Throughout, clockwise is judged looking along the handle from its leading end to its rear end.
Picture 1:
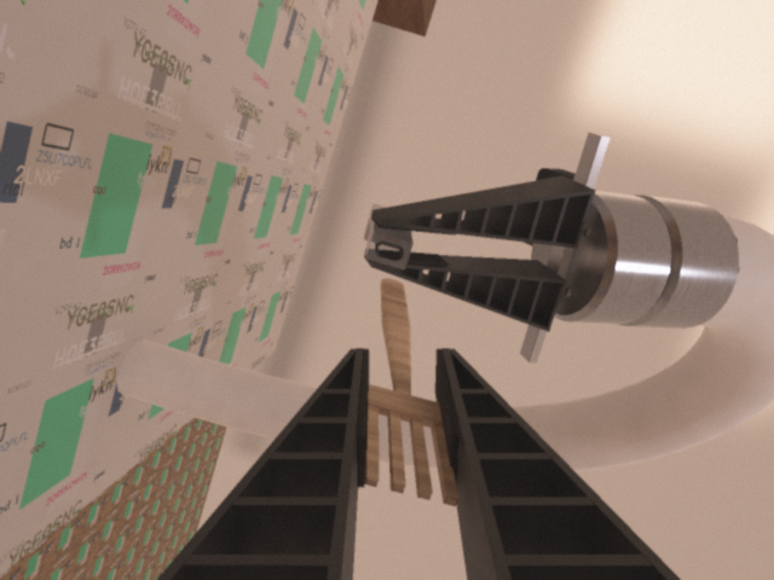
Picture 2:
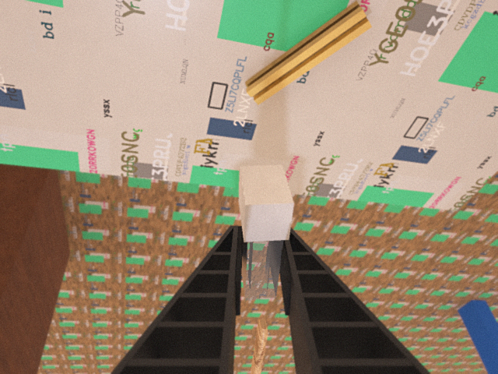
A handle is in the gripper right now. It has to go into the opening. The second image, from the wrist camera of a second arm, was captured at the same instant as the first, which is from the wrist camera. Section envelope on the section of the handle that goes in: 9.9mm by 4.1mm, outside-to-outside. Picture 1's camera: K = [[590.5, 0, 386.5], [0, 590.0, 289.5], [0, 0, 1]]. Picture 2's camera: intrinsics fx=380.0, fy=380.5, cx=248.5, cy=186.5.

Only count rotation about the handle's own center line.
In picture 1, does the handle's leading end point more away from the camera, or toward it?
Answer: away

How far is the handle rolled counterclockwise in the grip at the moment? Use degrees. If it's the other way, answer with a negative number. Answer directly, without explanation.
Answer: 17
